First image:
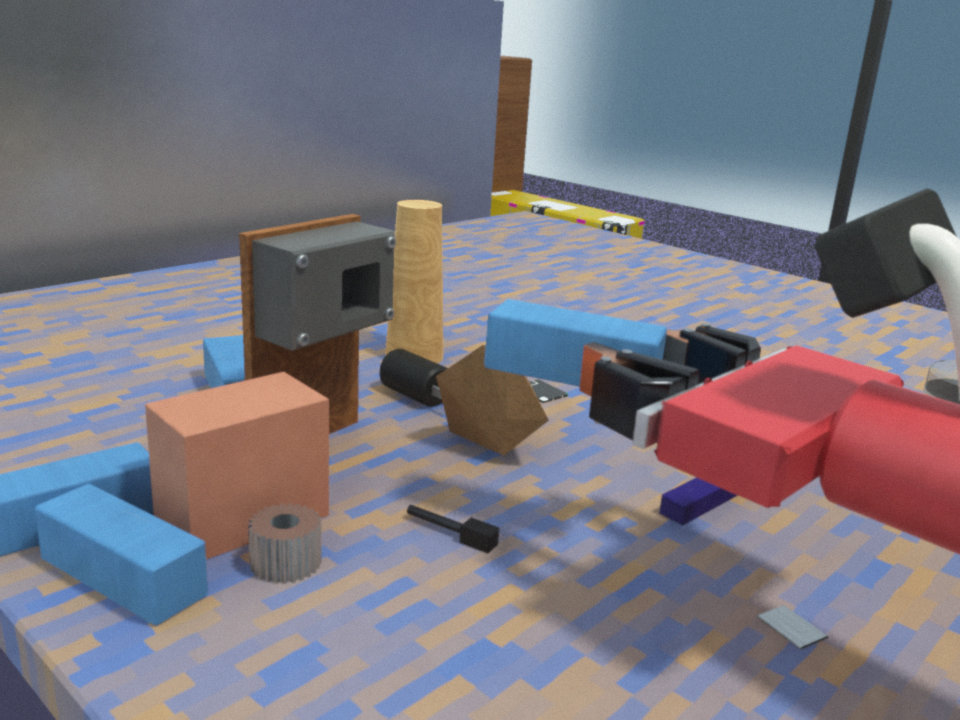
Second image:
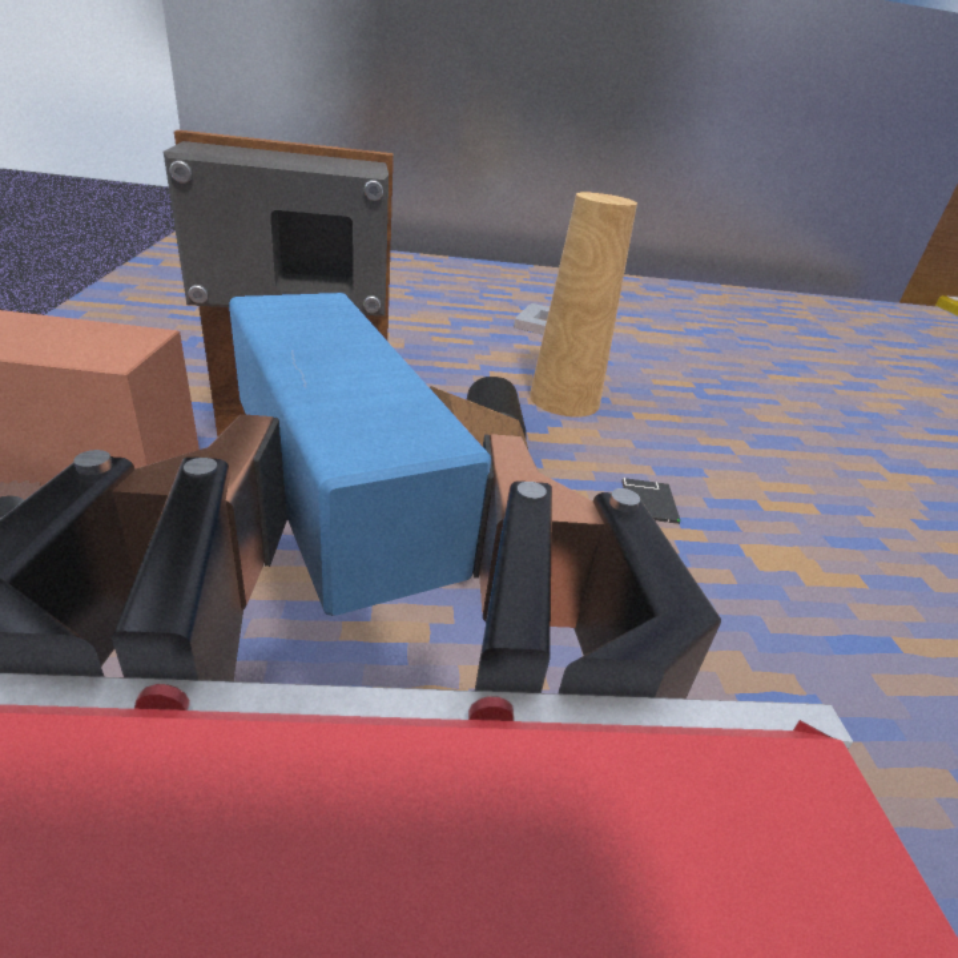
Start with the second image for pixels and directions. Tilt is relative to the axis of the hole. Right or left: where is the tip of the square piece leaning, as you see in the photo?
left

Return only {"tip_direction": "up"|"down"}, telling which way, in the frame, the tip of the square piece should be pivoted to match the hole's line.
{"tip_direction": "down"}

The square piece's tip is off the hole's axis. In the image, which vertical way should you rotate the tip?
Down
